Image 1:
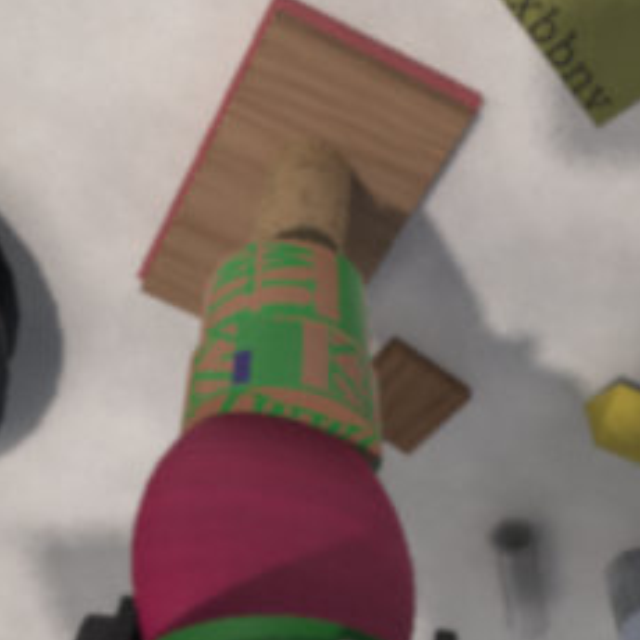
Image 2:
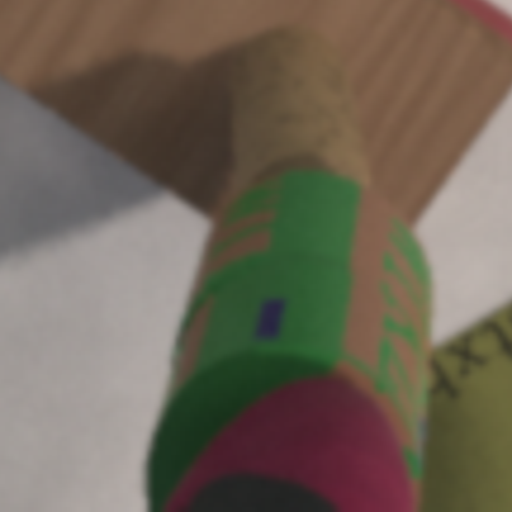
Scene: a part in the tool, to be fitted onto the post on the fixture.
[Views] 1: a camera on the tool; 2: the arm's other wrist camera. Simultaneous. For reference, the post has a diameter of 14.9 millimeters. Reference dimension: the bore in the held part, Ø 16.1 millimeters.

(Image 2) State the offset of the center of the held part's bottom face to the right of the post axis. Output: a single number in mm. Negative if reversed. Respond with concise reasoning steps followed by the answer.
Leading end at (316, 281), post at (306, 223)
Gap along the axis ≈ 10.4 mm
Pushed straight on, it lands at (309, 224)
Its miss has a component of 2.2 px to the right
Scale that way ≈ 9.44 px/mm
Offset = 2.2 / 9.44 = 0.2 mm
Answer: 0.2
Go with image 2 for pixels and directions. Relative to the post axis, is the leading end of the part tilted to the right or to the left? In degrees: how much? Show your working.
Leading end at (316, 281)
20 mm back along its center line: (290, 424)
If it were straight, that would be at (332, 414)
The difference has a component of 43.1 px to the left
At about 11.46 px/mm, that's 43.1 / 11.46 = 3.8 mm
Its rear end leans asin(3.8 / 20) = 11° that way, so its leading end points to the right
Answer: 11 degrees right
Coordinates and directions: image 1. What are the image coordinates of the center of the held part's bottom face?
(286, 300)
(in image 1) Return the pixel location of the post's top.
(293, 264)
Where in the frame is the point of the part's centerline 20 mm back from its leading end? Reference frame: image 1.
(282, 408)
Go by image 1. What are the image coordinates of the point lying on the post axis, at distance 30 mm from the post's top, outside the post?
(269, 387)
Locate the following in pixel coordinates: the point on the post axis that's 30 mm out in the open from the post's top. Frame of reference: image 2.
(329, 410)
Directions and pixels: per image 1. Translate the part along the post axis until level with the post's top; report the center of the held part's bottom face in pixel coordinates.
(293, 263)
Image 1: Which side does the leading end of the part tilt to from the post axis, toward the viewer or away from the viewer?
toward
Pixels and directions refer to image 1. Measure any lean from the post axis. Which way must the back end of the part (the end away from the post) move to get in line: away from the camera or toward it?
Toward it
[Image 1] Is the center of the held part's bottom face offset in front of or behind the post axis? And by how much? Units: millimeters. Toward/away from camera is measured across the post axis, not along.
0.3 mm in front
